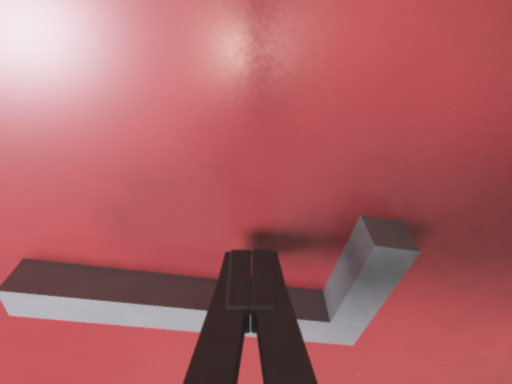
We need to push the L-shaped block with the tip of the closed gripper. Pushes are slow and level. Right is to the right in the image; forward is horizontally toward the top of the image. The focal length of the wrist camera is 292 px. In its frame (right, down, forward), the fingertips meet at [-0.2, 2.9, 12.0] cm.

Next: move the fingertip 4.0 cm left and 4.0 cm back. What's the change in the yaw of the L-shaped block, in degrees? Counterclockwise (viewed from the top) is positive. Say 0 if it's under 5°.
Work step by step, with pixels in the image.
The push goes from [251, 262] to [169, 319].
In the image, it goes mostly left.
The center of mass is at [233, 297].
The push's line passes above the center of mass.
Pushing left, above the center of mass, turns it counterclockwise.
Answer: 14

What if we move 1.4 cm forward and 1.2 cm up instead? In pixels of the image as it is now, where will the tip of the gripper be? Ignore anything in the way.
[250, 263]

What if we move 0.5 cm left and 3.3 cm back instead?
[240, 310]

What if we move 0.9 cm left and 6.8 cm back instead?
[235, 347]

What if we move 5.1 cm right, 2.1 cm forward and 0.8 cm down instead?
[379, 210]

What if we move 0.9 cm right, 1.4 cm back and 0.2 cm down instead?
[271, 280]
